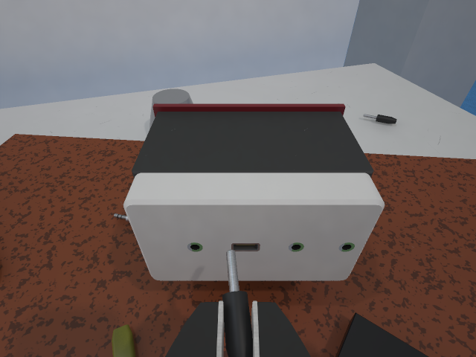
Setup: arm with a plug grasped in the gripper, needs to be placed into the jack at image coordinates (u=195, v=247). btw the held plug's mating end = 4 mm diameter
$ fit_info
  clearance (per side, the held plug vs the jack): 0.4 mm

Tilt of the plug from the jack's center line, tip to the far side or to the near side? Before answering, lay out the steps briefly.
If it were straight, the plug would be seen about 56° from end-on
It's seen about 68° from end-on
Its back end leans 68 - 56 = 12° to the far side, so its tip points to the near side
Answer: Near side
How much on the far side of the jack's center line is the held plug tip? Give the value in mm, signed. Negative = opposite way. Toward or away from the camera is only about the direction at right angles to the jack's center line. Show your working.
Tip at (230, 250), jack at (195, 247)
Gap along the axis ≈ 13.3 mm
Pushed straight in, it lands at (231, 226)
Its miss has a component of 23.1 px to the near side
Scale that way ≈ 1.25 px/mm
Offset = 23.1 / 1.25 = 18.5 mm
Answer: -18.5
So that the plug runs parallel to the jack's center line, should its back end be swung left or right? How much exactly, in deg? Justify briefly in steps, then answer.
Tip at (230, 250)
30 mm back along its center line: (238, 328)
If it were straight, that would be at (228, 324)
The difference has a component of 11.0 px right
At about 2.77 px/mm, that's 11.0 / 2.77 = 4.0 mm
Its back end leans asin(4.0 / 30) = 8° that way, so its tip points left
Answer: Left, 8°
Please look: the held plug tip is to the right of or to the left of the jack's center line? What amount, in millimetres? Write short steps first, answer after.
Tip at (230, 250), jack at (195, 247)
Gap along the axis ≈ 13.3 mm
Pushed straight in, it lands at (231, 226)
Its miss has a component of 34.1 px right
Scale that way ≈ 2.06 px/mm
Offset = 34.1 / 2.06 = 16.6 mm
Answer: Right, 16.6 mm
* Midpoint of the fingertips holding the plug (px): (237, 307)
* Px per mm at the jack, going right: 2.0
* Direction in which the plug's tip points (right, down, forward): [-0.11, -0.80, 0.59]
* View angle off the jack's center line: 56°
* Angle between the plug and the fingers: 9°
